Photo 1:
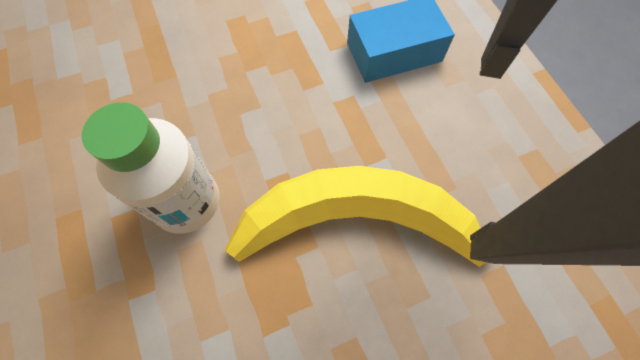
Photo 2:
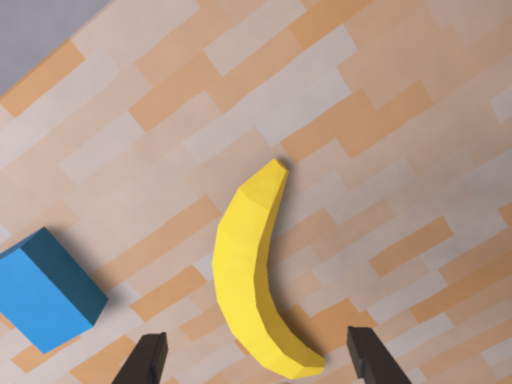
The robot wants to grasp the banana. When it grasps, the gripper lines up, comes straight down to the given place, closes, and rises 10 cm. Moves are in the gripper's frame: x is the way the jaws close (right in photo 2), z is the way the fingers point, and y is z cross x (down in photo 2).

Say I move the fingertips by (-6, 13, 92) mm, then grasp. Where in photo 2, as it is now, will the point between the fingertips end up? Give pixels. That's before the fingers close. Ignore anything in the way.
(245, 252)

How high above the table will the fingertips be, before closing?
11 mm

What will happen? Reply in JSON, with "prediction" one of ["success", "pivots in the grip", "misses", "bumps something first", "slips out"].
{"prediction": "success"}
